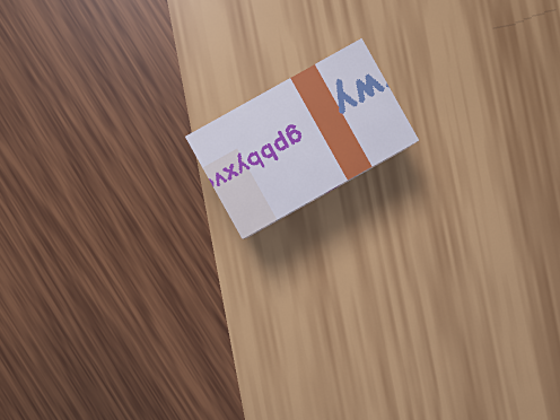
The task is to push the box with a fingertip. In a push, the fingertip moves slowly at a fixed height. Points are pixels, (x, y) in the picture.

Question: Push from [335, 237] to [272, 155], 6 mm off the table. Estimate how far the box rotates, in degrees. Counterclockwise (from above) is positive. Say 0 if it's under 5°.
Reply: -25

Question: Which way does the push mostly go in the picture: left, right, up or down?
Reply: up
